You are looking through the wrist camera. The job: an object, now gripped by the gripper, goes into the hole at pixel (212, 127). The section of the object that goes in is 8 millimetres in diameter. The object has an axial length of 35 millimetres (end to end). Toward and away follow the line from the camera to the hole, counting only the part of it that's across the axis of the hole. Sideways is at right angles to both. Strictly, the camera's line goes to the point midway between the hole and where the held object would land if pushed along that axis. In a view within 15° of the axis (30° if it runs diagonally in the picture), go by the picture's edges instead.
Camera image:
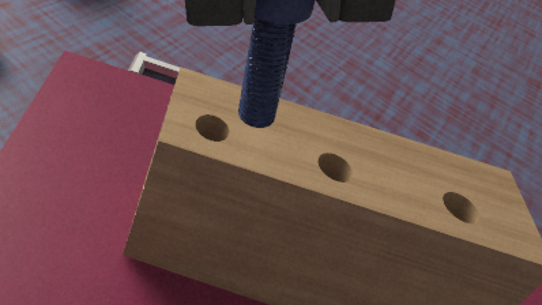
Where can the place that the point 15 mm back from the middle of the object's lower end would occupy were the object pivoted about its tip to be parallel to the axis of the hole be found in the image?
(279, 60)
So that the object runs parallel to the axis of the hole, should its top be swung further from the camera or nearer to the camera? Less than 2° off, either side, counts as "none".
further
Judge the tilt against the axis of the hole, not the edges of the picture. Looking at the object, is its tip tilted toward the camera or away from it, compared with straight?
away
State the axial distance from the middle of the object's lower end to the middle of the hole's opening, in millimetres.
22
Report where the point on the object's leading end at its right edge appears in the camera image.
(274, 120)
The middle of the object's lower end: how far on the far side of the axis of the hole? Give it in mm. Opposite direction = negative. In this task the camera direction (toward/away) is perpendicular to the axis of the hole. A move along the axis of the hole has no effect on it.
-15
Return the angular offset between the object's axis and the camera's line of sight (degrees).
46.5
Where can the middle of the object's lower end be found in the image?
(256, 115)
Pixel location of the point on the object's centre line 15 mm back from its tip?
(267, 59)
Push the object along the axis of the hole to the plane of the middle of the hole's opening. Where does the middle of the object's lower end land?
(226, 183)
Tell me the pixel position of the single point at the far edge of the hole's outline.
(217, 116)
